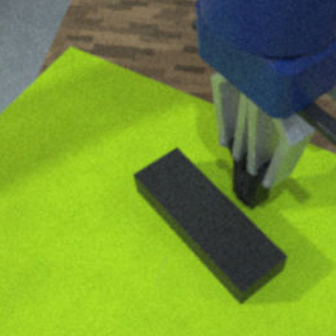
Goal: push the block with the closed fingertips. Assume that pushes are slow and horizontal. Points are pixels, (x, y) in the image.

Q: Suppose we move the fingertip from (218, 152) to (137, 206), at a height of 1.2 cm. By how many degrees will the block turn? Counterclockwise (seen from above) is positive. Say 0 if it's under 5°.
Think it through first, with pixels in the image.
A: In the image, it goes mostly left.
The center of mass is at (206, 221).
The push's line passes above the center of mass.
Pushing left, above the center of mass, turns it counterclockwise.
Answer: 44
